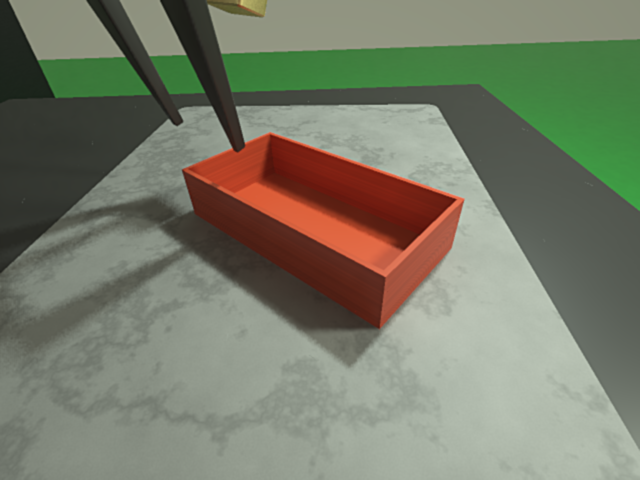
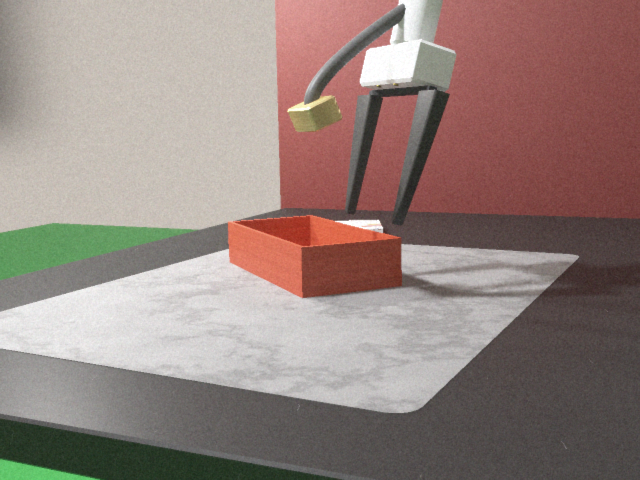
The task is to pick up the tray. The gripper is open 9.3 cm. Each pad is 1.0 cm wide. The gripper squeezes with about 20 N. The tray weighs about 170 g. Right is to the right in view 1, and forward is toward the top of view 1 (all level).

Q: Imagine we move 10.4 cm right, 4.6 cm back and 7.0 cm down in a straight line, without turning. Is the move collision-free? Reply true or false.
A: false
